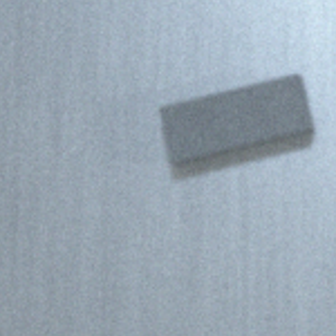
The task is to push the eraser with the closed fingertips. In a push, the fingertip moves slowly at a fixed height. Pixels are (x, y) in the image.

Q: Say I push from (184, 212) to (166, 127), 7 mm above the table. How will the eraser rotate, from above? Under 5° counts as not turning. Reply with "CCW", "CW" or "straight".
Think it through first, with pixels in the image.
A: In the image, it goes mostly up.
The center of mass is at (238, 119).
The push's line passes left of the center of mass.
Pushing up, left of the center of mass, turns it clockwise.
Answer: CW
